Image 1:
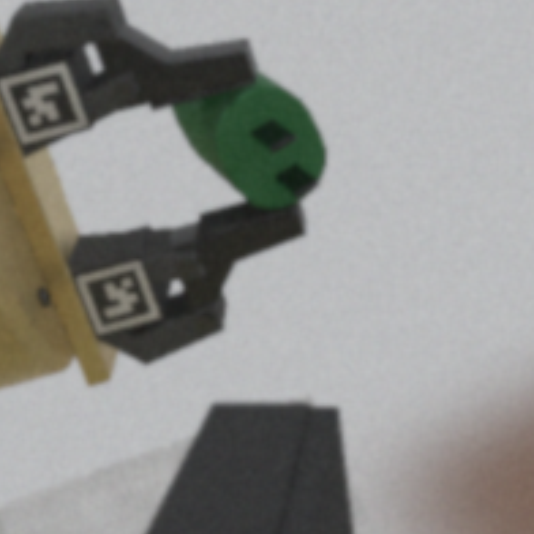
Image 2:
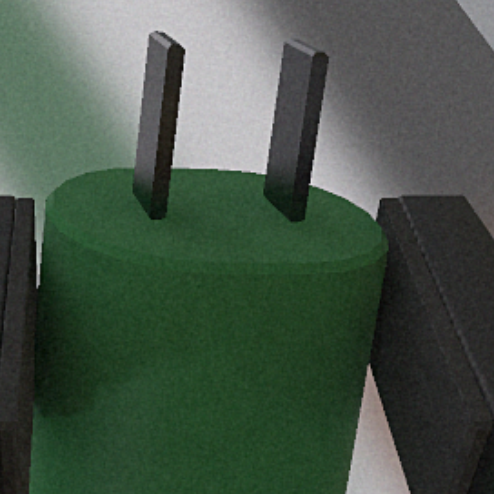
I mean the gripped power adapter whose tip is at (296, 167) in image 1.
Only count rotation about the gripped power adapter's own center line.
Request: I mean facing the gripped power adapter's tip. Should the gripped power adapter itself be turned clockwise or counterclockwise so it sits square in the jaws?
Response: Clockwise
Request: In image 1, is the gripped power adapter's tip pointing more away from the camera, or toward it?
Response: Toward
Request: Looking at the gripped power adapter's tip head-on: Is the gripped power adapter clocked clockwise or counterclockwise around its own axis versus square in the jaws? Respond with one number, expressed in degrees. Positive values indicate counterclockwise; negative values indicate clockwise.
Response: 11
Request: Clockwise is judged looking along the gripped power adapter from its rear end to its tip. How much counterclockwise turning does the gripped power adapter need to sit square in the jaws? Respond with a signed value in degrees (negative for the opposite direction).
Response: 11
